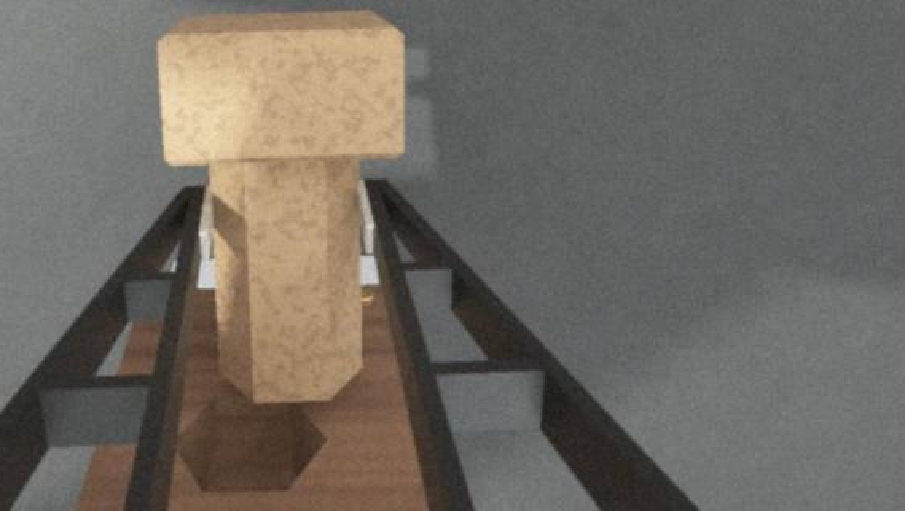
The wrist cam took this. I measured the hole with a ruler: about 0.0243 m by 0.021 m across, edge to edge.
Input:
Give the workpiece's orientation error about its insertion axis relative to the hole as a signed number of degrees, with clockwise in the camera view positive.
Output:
-2°
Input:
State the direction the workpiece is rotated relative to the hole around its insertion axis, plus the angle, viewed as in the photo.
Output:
counterclockwise, 2°
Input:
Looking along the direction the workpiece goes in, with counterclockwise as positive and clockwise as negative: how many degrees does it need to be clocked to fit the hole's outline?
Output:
-2°
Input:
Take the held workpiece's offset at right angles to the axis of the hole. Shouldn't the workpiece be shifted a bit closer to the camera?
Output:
Yes
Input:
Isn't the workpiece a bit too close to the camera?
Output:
No
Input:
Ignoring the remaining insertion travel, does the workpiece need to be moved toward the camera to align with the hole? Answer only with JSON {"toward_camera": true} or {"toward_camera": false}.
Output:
{"toward_camera": true}
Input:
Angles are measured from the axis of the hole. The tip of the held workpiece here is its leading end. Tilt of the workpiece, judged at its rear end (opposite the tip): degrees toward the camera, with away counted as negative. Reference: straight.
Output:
-9°
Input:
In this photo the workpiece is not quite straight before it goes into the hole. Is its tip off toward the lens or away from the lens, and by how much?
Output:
Toward the lens, 9°
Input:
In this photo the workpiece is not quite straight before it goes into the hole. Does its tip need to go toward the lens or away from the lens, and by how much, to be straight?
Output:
Away from the lens, 9°
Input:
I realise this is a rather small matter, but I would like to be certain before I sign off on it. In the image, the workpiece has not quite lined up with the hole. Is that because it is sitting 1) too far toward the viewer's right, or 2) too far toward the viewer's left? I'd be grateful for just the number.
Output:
1
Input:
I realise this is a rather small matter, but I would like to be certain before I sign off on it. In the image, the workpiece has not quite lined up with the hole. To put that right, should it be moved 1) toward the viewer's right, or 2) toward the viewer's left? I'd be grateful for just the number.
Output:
2
